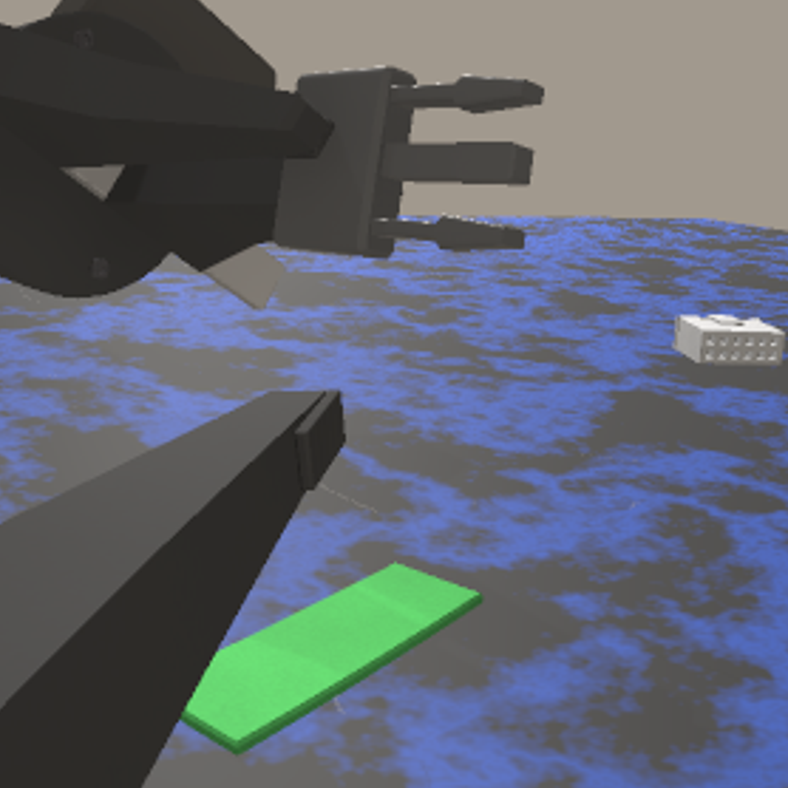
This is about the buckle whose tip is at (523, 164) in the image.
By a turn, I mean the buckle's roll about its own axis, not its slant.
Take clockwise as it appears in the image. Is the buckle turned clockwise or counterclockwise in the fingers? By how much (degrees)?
counterclockwise, 23.7 deg
